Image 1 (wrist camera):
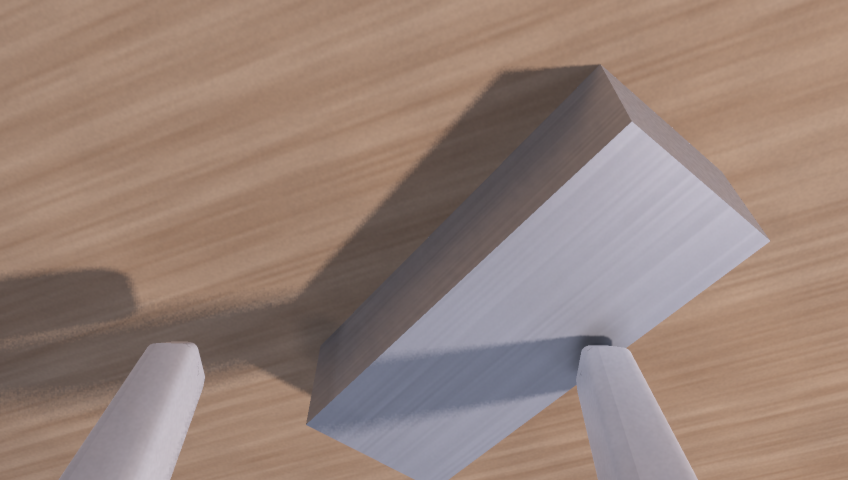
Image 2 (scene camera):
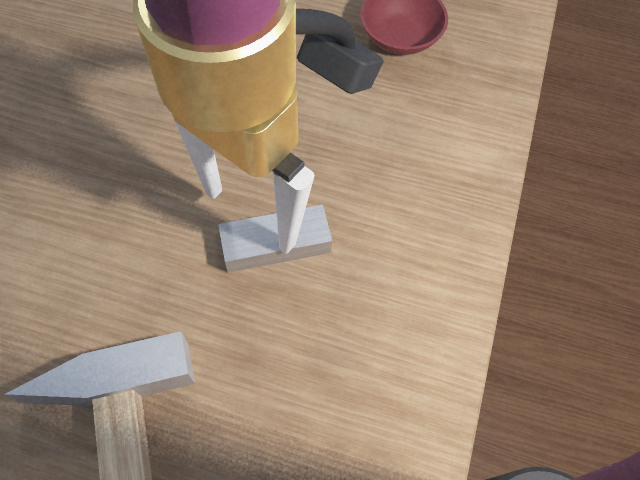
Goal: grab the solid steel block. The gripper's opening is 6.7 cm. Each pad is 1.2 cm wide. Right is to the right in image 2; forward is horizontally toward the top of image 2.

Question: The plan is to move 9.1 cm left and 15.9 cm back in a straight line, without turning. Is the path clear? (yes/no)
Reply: no
